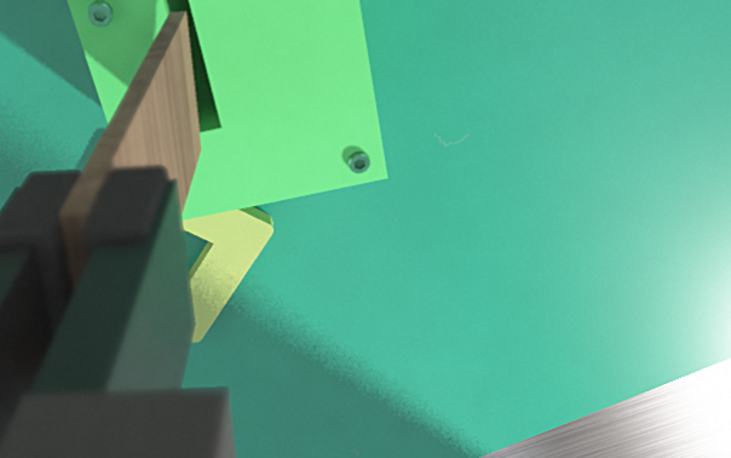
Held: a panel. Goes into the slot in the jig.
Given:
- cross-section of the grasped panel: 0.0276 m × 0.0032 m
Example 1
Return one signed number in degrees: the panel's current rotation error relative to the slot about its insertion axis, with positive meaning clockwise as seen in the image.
7.5
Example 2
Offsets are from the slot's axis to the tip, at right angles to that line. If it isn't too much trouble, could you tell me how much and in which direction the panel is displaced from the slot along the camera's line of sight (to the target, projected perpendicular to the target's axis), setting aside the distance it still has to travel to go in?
1.3 mm away from the camera
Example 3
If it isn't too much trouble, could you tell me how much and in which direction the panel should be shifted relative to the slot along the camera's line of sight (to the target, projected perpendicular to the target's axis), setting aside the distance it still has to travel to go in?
1.3 mm toward the camera
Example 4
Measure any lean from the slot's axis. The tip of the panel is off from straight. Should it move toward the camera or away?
toward
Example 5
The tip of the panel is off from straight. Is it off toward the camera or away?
away
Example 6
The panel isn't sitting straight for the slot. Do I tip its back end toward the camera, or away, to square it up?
Away
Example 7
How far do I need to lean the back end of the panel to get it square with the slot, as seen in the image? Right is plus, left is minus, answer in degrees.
6.0°
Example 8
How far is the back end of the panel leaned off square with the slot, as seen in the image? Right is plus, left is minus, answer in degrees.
-6.0°
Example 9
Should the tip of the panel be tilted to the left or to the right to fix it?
The tip should be tilted to the left.
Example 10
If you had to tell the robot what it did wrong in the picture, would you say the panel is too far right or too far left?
I'd say it's too far left.
